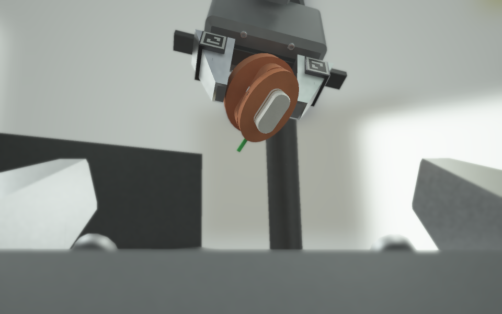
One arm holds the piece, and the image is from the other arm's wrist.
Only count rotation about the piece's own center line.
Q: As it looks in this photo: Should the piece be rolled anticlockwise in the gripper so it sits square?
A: yes
